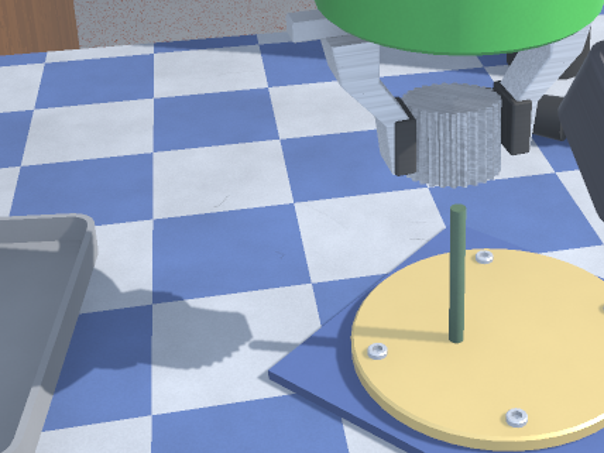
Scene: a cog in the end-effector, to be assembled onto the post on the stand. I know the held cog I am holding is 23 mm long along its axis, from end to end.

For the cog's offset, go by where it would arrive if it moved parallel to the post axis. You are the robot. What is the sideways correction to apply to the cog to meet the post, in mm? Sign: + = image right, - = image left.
+2.2 mm
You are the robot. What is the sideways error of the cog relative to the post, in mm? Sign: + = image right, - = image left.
-2.2 mm
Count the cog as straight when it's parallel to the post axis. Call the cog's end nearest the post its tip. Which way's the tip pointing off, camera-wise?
Toward the camera.
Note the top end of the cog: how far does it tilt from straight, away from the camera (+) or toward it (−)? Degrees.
7°
